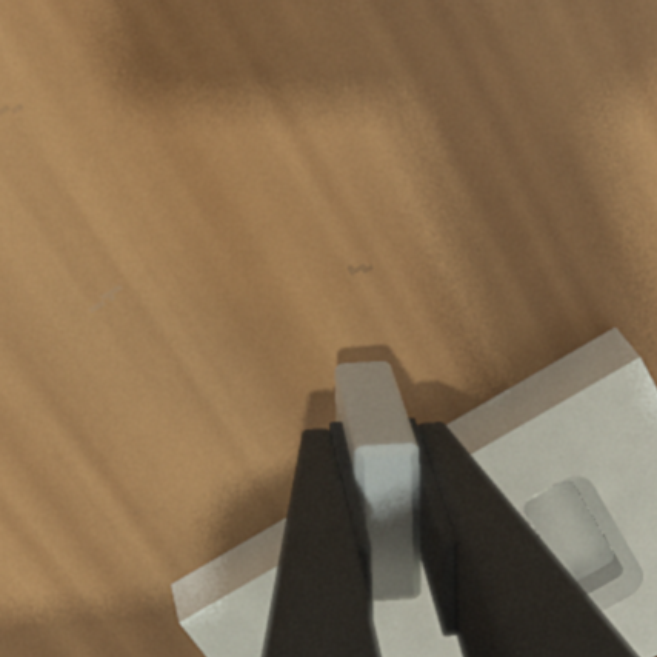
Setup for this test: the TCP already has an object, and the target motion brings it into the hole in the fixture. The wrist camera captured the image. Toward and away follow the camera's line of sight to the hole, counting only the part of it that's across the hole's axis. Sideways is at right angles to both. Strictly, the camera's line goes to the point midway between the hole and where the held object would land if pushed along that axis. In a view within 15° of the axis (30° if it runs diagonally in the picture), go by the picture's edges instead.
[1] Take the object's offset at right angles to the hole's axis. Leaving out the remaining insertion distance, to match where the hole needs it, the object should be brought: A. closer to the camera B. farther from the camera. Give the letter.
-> B

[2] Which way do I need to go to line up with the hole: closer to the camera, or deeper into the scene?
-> Deeper into the scene.

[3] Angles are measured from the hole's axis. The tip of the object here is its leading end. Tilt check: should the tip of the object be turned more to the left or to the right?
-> left

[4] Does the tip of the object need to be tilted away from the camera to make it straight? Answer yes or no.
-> no

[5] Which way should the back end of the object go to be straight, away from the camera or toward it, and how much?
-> Away from the camera, 11.1 degrees.

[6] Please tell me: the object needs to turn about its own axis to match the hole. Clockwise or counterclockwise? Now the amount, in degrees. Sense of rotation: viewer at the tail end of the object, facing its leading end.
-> counterclockwise, 27.9°

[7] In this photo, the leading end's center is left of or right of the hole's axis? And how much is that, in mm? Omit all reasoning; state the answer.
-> left, 15 mm
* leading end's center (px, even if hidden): [363, 430]
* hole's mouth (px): [579, 548]
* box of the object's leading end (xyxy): [341, 365, 385, 493]
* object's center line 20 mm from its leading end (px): [385, 511]
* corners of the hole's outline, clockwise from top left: [525, 514], [575, 485], [632, 582], [583, 609]
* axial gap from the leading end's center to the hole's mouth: 3 mm
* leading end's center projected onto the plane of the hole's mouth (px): [358, 418]
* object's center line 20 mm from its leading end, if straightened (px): [412, 535]
